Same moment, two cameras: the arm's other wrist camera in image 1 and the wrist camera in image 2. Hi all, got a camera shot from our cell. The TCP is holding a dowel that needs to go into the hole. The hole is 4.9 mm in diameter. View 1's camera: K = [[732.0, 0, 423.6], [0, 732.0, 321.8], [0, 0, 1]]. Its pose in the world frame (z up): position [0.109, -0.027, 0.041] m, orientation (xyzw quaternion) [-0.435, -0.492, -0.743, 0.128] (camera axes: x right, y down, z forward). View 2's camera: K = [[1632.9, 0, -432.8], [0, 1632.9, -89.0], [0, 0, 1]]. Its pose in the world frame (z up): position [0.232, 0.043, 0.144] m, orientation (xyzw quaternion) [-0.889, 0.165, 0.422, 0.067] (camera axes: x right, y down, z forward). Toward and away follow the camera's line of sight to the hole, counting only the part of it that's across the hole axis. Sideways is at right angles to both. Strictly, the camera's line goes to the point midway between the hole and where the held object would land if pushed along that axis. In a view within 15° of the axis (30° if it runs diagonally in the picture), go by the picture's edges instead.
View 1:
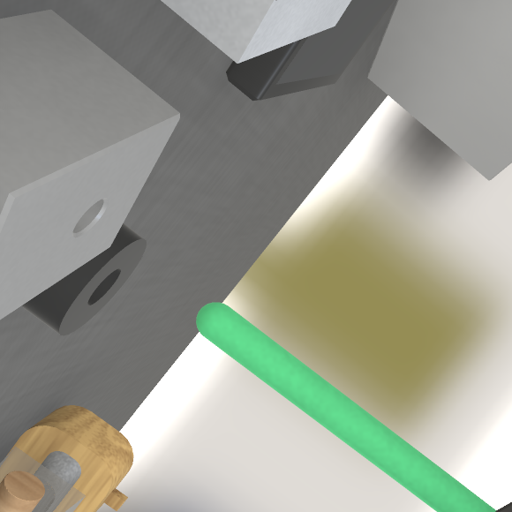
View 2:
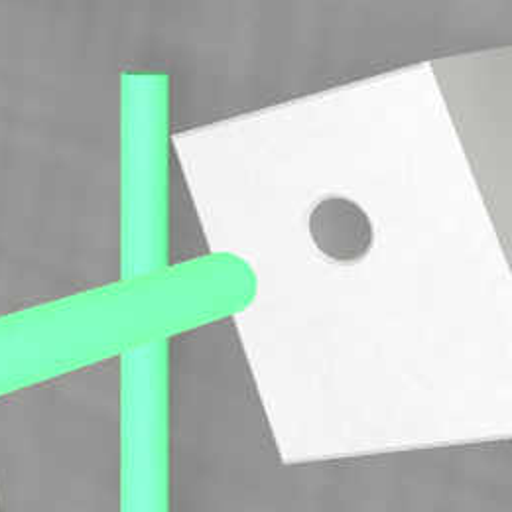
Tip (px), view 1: [200, 309]
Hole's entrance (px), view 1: [90, 218]
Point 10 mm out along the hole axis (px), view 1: [164, 274]
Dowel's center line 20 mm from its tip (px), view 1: [341, 416]
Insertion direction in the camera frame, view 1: [-0.77, -0.62, -0.14]
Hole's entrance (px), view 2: [337, 230]
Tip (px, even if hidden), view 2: [239, 278]
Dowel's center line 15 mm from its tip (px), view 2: [123, 315]
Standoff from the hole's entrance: 16 mm
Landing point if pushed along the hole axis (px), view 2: [341, 245]
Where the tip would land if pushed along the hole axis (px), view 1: [84, 220]
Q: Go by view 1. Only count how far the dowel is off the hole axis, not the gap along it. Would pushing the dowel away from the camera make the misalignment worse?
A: No
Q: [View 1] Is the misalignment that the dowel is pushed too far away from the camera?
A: No
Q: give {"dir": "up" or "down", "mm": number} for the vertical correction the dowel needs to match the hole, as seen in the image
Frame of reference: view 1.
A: {"dir": "up", "mm": 1}
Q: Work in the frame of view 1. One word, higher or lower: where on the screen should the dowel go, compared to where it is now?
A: higher
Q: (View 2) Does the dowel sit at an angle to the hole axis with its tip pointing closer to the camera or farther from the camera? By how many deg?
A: 1° closer
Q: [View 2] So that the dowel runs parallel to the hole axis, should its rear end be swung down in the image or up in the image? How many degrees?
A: 0°
